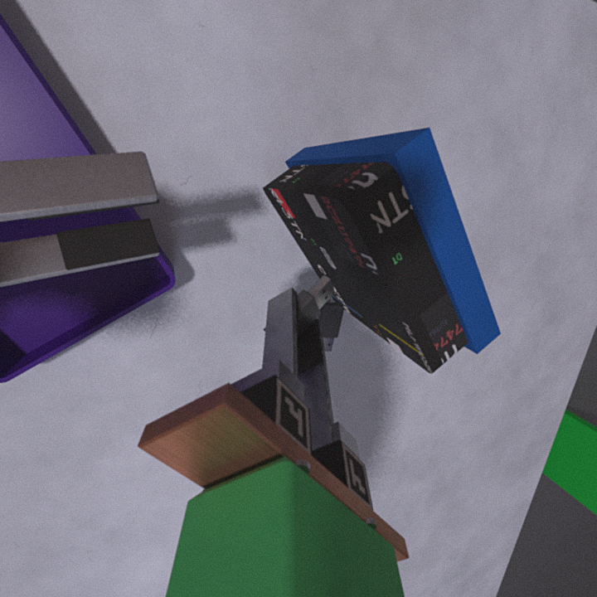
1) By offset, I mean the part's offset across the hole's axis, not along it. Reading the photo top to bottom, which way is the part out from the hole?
Toward the bottom
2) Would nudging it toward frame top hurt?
No
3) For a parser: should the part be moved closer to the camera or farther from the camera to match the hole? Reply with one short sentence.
It should be moved farther from the camera.
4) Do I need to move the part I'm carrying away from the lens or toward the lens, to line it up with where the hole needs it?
I need to move it away from the lens.
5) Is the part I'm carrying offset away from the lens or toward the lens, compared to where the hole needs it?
It's offset toward the lens.
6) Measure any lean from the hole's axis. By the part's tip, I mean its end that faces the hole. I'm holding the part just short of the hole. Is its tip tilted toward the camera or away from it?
Away from the camera.
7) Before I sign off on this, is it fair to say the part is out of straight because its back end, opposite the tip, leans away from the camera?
No
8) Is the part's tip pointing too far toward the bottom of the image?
No
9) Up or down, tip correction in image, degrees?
Down 7°
